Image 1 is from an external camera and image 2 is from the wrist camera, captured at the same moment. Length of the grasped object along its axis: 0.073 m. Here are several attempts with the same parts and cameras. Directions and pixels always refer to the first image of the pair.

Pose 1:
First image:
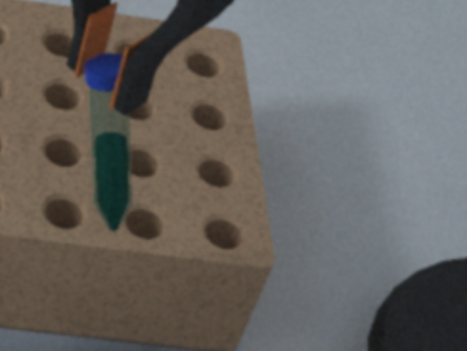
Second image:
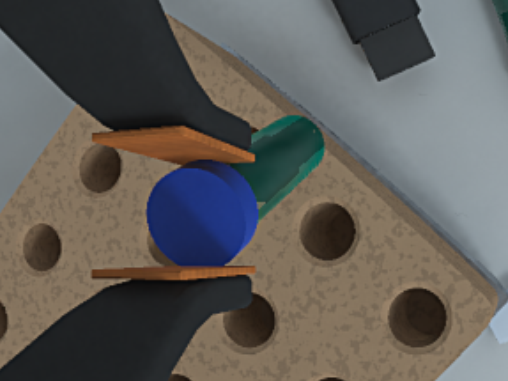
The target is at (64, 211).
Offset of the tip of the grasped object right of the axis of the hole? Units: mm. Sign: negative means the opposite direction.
21
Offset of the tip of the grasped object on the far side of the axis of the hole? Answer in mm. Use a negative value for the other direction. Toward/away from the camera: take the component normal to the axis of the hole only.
-12
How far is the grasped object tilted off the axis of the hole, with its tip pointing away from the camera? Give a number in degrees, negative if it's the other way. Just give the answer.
-10.1
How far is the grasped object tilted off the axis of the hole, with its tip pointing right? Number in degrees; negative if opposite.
16.7

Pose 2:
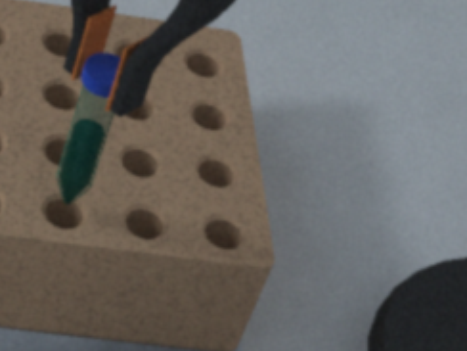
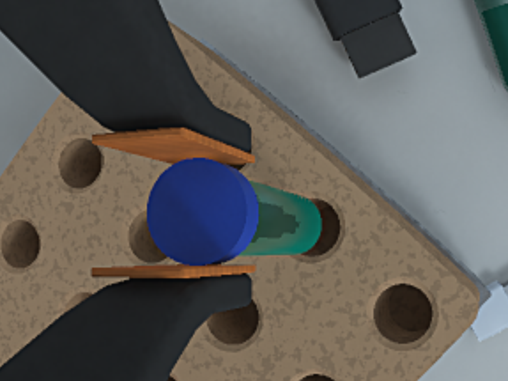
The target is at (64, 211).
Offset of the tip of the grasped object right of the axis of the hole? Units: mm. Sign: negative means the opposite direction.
0
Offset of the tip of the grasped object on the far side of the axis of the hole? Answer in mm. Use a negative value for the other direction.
0
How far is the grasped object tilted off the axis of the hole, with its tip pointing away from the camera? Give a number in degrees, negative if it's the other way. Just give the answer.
0.0
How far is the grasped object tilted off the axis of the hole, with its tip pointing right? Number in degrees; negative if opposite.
0.0
